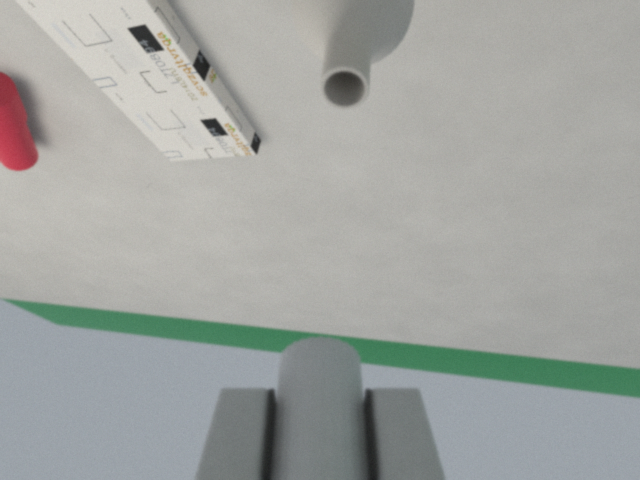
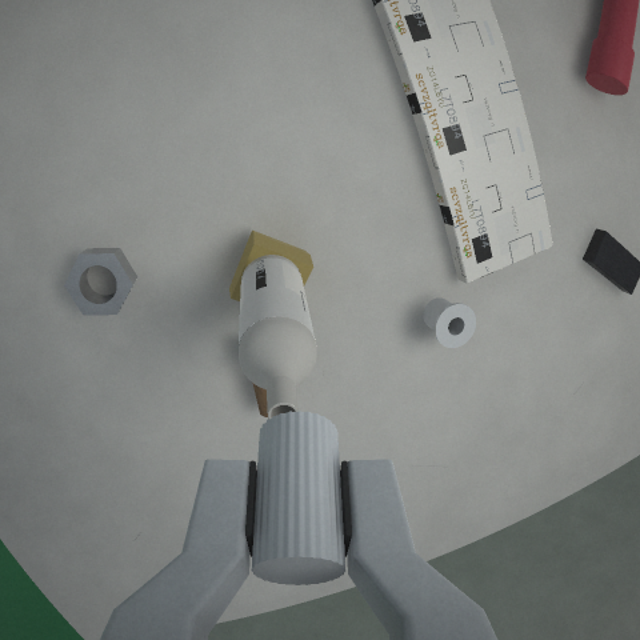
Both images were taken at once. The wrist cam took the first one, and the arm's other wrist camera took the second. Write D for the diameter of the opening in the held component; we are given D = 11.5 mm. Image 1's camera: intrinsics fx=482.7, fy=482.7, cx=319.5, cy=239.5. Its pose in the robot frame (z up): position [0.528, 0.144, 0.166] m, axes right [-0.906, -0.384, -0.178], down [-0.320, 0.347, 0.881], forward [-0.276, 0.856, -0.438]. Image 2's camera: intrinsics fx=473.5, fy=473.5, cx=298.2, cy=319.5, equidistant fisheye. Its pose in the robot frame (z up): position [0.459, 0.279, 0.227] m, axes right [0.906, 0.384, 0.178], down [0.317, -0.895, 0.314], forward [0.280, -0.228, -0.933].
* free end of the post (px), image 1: [344, 89]
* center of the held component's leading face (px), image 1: [319, 361]
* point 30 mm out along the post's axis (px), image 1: [334, 196]
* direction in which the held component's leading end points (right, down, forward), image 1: [0.00, -0.66, 0.75]
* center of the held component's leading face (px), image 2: [298, 434]
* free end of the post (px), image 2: [283, 414]
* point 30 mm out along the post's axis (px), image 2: [290, 486]
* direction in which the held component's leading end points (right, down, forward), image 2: [0.00, -0.66, 0.75]
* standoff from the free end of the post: 43.8 mm
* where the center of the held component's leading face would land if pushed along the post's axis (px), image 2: [285, 325]
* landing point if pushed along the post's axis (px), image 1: [334, 202]
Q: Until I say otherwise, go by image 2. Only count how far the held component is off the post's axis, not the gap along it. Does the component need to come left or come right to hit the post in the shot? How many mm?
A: Left, 3.3 mm
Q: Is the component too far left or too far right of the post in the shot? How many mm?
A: Right, 3.3 mm
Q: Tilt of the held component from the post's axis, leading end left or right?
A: right
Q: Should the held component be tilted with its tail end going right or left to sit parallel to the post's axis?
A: right
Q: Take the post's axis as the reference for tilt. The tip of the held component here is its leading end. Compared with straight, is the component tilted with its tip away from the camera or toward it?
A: It's tilted with its tip toward the camera.
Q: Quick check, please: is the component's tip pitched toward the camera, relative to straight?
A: Yes
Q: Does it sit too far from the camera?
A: No.
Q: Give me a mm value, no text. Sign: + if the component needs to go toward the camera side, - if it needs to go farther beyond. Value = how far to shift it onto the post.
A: -33.4
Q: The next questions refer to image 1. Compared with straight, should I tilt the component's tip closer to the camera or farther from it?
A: Closer to the camera.
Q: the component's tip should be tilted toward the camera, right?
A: yes
